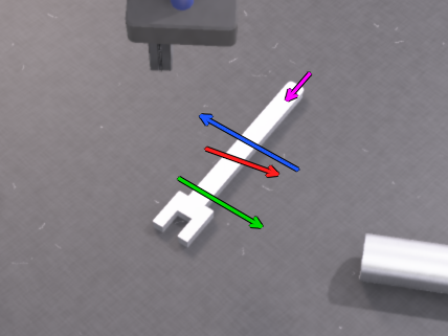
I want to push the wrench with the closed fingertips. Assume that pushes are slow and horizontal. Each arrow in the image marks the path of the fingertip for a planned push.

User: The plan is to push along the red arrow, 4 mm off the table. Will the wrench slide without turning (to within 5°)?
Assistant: No.
